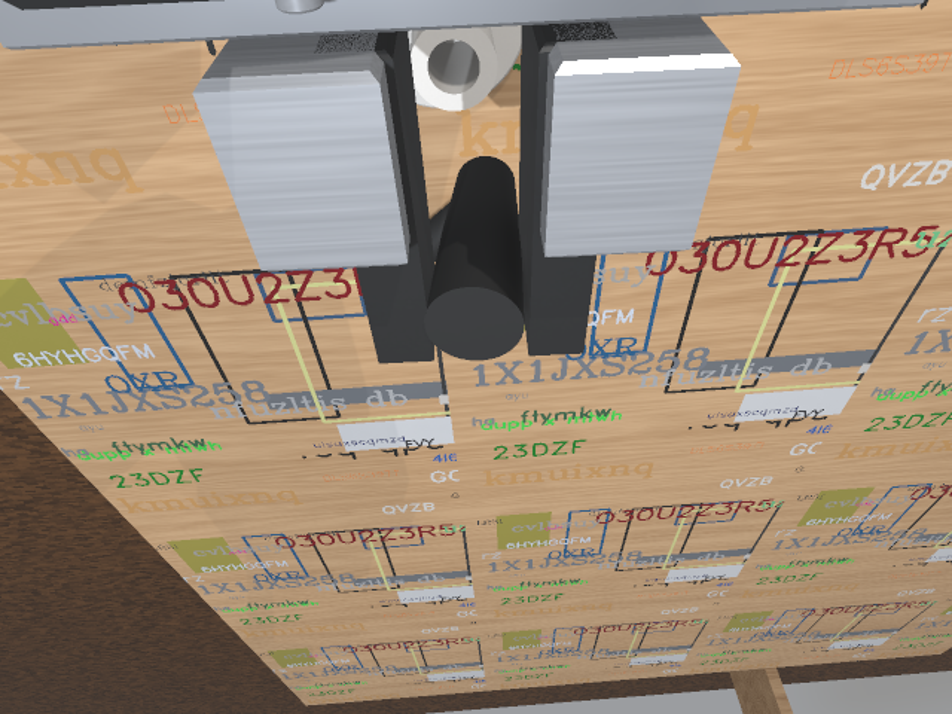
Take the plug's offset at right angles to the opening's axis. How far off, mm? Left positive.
-5.0 mm
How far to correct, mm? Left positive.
5.0 mm
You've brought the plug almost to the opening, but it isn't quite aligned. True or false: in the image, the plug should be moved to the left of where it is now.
True
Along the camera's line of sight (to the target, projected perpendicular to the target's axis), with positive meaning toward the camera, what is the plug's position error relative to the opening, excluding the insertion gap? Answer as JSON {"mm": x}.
{"mm": 1.0}
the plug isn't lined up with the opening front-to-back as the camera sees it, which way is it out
forward, toward the camera
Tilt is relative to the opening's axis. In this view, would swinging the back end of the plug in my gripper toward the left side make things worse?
Yes
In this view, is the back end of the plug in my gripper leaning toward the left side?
Yes
